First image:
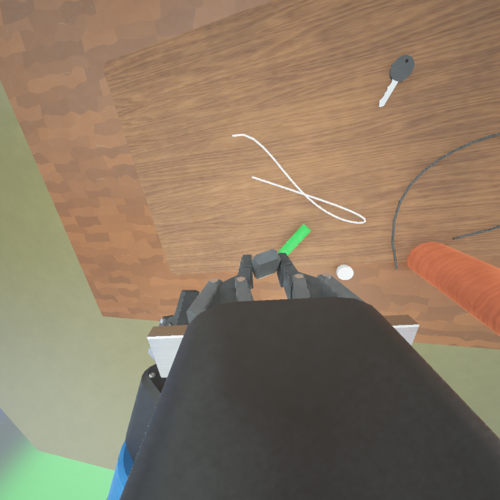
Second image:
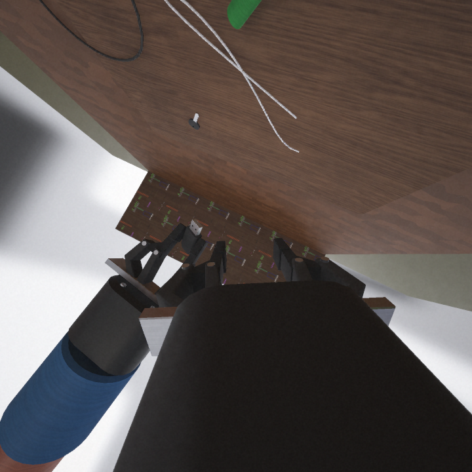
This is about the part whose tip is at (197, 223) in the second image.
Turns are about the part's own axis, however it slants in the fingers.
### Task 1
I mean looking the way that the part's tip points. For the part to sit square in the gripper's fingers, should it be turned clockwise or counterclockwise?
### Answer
clockwise
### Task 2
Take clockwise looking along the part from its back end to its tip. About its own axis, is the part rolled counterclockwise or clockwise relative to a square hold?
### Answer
counterclockwise
